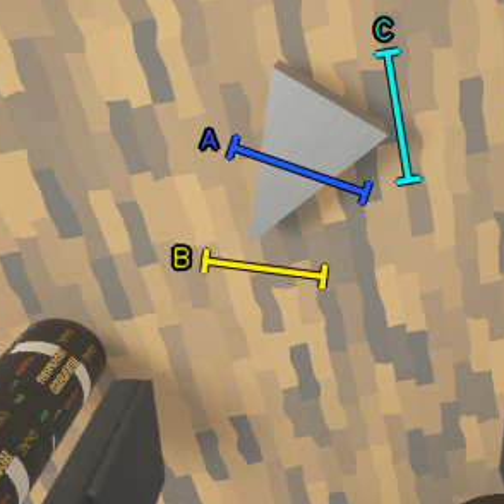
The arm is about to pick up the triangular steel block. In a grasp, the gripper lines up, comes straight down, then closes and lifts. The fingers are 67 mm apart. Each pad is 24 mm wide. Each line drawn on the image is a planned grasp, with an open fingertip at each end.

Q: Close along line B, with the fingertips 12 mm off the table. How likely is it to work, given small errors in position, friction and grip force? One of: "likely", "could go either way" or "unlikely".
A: unlikely
